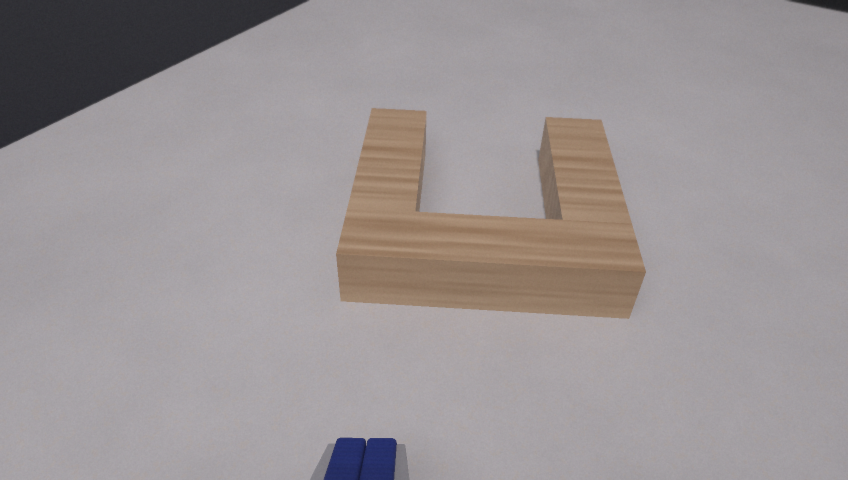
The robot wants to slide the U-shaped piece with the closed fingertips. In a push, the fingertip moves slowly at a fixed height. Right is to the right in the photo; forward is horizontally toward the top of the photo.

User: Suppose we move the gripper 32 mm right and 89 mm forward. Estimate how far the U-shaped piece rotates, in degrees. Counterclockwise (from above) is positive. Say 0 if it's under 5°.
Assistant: 0

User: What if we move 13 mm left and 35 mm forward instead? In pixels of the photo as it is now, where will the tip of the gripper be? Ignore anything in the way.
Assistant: [327, 347]

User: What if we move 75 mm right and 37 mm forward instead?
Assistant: [647, 349]

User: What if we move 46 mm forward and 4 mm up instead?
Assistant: [377, 310]
